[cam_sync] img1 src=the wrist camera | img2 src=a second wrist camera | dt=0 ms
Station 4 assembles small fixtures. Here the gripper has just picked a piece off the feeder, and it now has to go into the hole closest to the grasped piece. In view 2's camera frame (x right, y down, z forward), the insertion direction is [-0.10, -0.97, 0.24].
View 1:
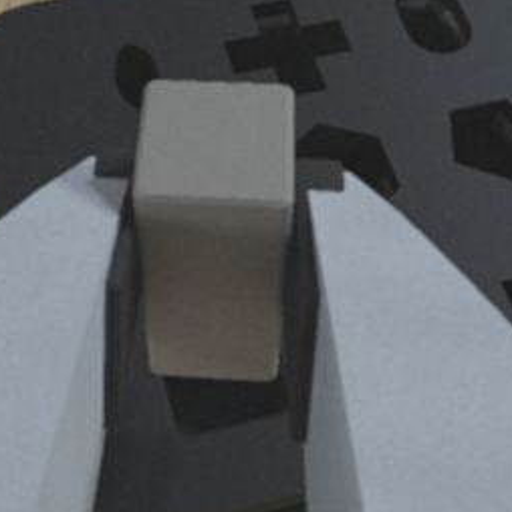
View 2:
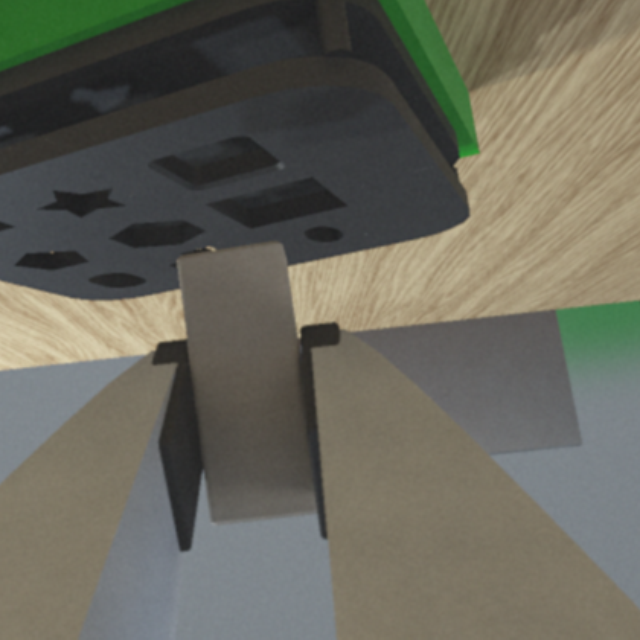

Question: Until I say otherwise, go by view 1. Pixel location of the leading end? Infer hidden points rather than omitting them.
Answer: [215, 322]
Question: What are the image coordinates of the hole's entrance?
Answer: [220, 366]
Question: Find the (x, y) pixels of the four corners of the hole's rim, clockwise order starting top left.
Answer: [150, 326], [259, 301], [294, 408], [177, 436]
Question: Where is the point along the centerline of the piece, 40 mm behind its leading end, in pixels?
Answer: [215, 181]
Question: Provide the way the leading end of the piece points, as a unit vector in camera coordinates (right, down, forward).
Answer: [0.04, 0.65, 0.75]
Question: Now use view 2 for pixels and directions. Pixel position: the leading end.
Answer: [233, 257]
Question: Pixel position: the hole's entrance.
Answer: [217, 165]
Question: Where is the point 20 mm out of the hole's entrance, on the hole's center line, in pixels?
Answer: [228, 259]
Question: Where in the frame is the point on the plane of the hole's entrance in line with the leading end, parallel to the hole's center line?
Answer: [223, 163]
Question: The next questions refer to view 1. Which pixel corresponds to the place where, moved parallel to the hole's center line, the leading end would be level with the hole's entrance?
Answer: [213, 369]
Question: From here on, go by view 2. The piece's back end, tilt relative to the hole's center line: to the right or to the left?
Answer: Right
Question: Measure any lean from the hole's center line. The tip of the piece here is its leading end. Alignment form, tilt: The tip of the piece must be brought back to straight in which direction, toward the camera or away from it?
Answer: The tip must be brought back 4° away from the camera.
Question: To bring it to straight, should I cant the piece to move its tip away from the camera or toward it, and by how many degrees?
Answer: Tip away from the camera, 4°
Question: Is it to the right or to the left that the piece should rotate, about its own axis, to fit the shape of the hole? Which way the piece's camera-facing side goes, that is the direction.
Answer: Left
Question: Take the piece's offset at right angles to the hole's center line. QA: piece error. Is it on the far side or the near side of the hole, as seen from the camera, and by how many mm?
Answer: Near side, 0.8 mm
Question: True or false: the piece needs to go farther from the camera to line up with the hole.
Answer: True
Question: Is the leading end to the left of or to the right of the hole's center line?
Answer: Right
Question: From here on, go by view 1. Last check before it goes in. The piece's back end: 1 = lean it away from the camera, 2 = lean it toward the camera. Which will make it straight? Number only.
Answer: 2
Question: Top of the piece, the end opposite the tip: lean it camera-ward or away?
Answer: Camera-ward
